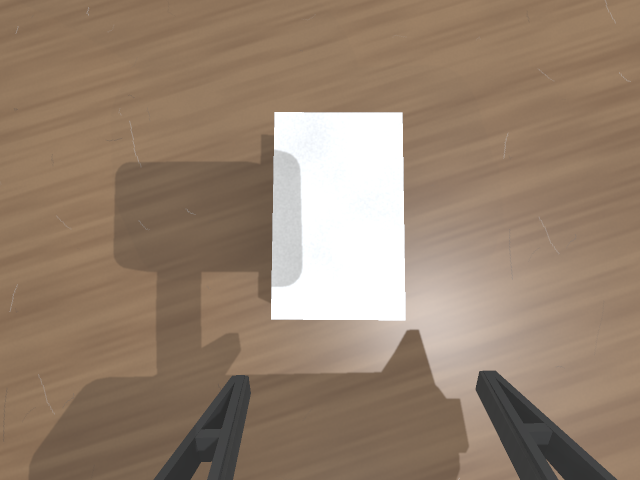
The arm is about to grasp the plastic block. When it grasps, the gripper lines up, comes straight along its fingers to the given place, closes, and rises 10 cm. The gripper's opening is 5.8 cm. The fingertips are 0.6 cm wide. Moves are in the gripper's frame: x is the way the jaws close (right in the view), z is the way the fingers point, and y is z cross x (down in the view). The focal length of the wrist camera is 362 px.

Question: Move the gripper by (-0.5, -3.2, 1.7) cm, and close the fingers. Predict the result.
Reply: The fingers miss it, and close on air.

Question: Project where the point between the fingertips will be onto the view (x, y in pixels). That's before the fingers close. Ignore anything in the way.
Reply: (339, 241)
